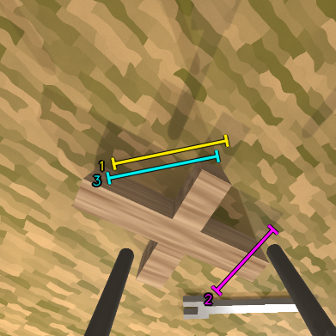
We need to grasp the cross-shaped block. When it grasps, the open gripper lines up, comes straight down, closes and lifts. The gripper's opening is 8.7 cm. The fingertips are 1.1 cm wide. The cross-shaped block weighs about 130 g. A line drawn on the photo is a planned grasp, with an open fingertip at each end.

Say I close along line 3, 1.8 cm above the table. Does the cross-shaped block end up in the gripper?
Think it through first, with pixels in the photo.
Open fingertips: [108, 178] and [217, 156]
Way in: a finger hits the cross-shaped block at [90, 183].
Answer: No.
